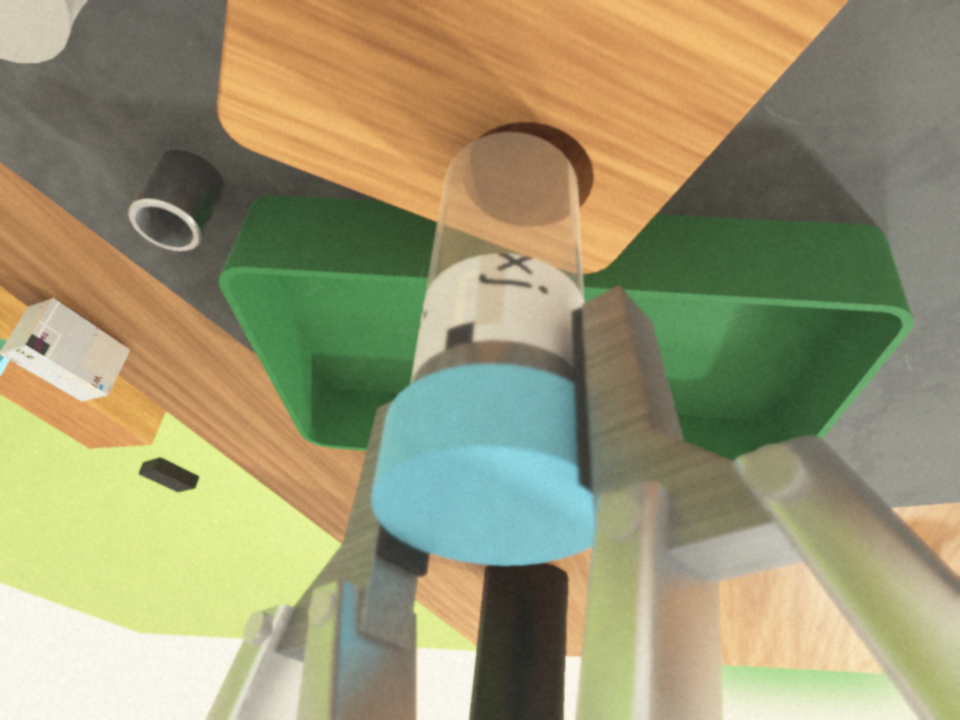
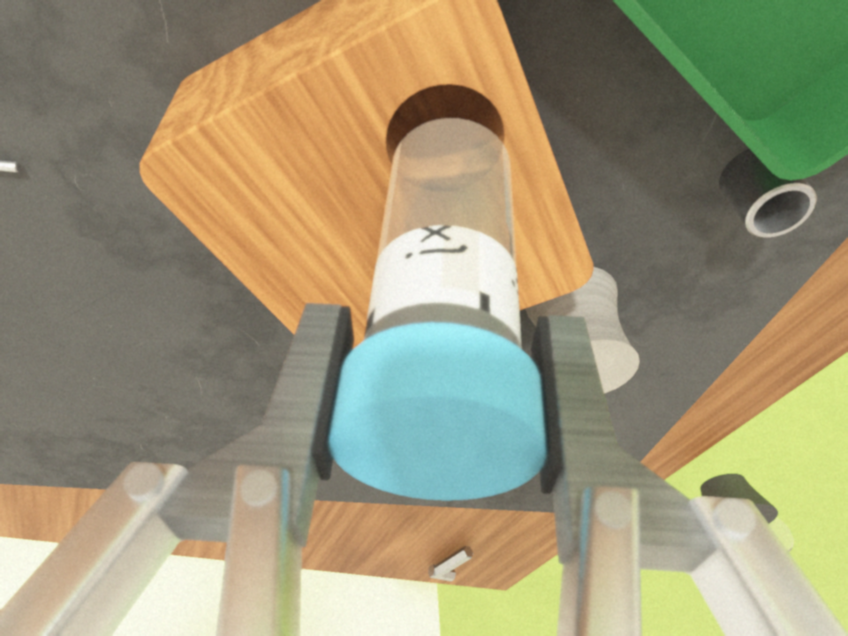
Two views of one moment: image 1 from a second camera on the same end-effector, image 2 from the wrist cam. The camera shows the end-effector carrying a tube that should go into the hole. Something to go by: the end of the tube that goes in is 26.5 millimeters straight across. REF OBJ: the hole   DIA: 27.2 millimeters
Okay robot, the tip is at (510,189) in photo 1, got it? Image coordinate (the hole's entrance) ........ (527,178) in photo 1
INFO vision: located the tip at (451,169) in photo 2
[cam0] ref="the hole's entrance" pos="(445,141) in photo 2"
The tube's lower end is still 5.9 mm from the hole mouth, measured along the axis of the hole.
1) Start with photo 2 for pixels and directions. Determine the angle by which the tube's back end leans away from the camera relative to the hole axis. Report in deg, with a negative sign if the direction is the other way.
2
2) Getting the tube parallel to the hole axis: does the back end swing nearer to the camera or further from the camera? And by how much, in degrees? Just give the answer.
Nearer, 2°
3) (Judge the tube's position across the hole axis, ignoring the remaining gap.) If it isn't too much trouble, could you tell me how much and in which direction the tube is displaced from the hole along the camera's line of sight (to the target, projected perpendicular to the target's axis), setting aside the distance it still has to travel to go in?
3.5 mm away from the camera
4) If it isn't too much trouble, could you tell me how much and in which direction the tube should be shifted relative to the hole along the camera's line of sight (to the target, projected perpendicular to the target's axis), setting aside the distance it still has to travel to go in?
3.5 mm toward the camera
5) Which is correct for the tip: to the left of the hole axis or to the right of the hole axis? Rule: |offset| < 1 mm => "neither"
neither
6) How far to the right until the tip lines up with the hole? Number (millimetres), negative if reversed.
-0.5
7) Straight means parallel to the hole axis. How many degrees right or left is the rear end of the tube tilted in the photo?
7° left.
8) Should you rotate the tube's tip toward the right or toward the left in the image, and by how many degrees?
Toward the left, 7°
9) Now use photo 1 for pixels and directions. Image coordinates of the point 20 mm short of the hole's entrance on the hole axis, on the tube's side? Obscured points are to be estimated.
(519,249)
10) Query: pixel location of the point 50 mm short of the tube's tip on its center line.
(499,387)
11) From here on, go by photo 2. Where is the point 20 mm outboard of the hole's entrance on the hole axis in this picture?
(452,192)
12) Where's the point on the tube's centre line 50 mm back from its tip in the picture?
(442,343)
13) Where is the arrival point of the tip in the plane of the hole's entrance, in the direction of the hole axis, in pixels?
(449,154)
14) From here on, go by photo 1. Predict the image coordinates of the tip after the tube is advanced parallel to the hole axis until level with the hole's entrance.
(512,170)
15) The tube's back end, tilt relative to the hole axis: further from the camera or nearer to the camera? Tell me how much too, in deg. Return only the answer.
Nearer, 6°
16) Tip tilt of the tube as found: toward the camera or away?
As found, the tip is tilted 6° away from the camera.
